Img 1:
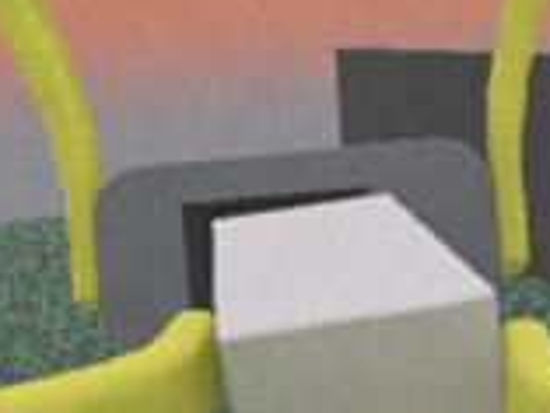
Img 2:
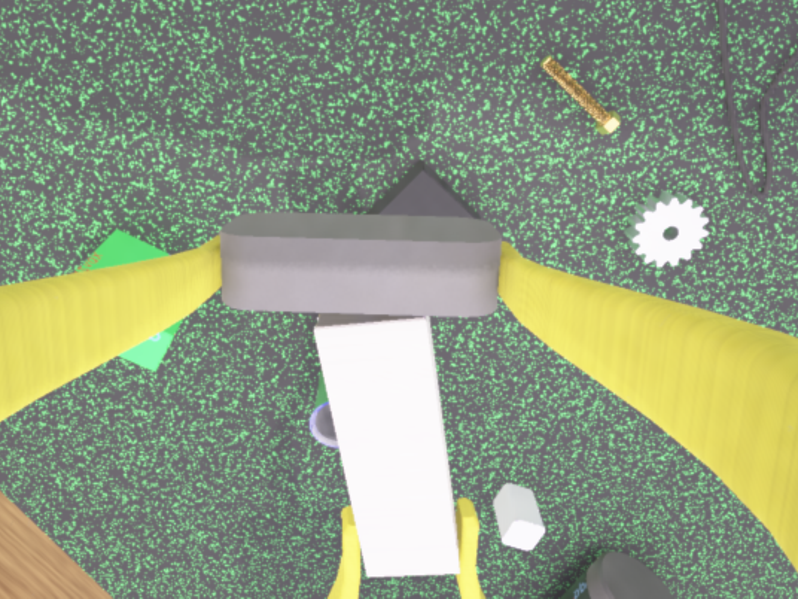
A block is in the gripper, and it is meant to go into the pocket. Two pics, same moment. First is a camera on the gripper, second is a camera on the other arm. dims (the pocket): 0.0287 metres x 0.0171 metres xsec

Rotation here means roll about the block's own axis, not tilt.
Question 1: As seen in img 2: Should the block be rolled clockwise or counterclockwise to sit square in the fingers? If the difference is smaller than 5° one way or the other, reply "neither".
counterclockwise
